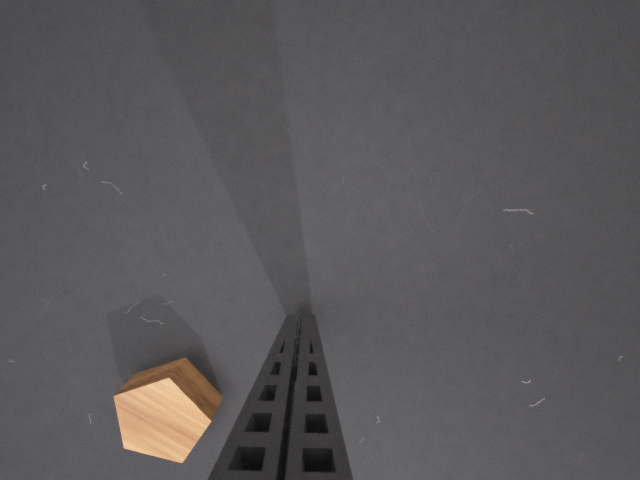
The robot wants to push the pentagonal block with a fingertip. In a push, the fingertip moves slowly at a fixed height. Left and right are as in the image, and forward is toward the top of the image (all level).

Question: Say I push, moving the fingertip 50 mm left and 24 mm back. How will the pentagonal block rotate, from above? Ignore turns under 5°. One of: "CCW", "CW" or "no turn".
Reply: CCW

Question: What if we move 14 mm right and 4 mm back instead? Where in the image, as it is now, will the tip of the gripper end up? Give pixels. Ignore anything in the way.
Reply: (337, 335)

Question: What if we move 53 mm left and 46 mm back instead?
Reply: (177, 423)

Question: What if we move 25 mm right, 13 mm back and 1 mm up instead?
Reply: (364, 355)

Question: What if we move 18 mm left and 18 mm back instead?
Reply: (256, 365)
